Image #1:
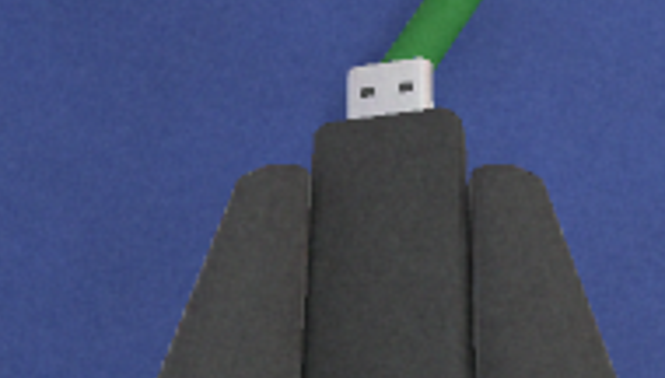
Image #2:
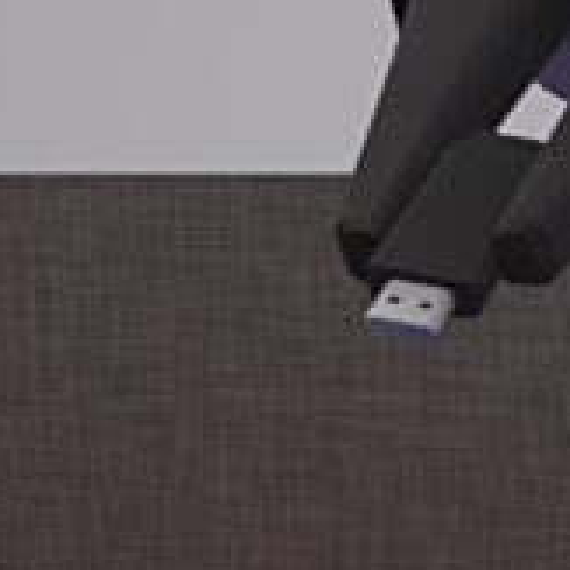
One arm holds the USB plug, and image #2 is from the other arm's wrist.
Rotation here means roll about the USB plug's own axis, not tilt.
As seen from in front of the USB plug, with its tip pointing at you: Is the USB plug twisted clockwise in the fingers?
yes

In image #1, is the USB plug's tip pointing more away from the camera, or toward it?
away
